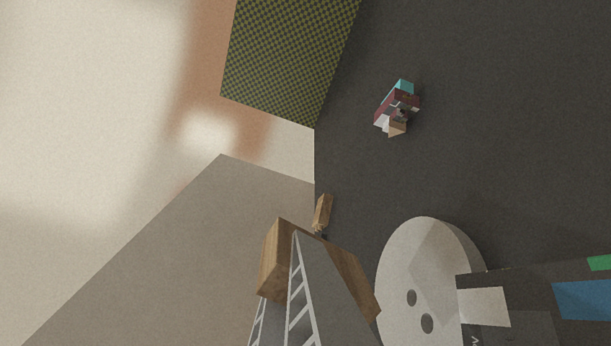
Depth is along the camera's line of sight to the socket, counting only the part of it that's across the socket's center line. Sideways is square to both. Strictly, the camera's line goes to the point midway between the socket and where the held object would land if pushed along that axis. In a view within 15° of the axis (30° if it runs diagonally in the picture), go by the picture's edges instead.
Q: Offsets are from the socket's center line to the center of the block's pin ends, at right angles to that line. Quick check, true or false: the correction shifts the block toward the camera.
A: True

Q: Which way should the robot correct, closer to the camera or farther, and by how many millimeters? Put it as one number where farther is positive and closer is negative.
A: -4 mm

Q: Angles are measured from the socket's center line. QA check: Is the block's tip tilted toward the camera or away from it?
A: The tip is tilted 11° away from the camera.

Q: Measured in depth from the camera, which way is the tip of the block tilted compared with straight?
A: Away from the camera

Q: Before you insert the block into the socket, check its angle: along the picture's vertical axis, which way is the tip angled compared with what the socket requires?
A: Down

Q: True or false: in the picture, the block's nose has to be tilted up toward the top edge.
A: True

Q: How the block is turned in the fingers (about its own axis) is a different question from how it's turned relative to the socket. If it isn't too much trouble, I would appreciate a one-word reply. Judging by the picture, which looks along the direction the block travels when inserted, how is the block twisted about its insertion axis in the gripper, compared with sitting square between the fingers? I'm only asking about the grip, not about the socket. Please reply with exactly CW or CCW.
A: CCW

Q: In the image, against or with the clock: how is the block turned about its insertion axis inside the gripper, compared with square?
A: against the clock

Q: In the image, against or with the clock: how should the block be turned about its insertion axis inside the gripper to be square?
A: with the clock
